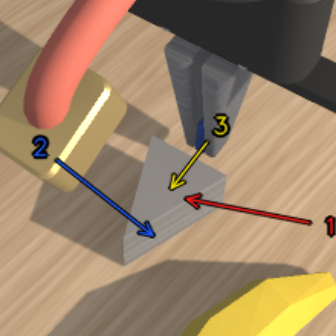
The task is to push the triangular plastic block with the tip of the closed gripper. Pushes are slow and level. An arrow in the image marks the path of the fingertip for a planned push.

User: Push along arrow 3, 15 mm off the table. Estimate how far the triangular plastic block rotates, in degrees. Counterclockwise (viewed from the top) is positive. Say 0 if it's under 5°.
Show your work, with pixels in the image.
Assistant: The push goes from (207, 142) to (171, 188).
In the image, it goes mostly down.
The center of mass is at (167, 196).
The push's line passes through the center of mass.
Pushing down, through the center of mass, slides it with almost no turn.
Answer: 0
